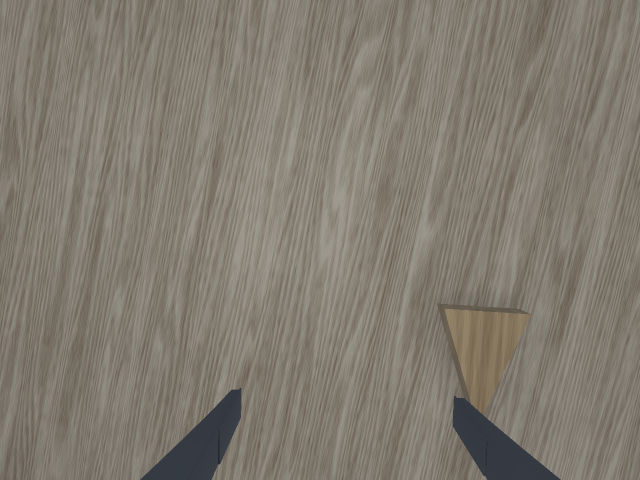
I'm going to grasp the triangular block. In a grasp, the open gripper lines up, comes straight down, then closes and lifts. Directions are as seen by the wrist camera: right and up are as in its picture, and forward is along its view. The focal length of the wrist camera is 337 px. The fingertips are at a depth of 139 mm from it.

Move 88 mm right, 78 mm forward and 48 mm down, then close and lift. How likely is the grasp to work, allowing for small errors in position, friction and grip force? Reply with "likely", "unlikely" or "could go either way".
likely

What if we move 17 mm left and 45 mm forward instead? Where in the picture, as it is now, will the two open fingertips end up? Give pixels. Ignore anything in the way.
(229, 362) and (388, 368)
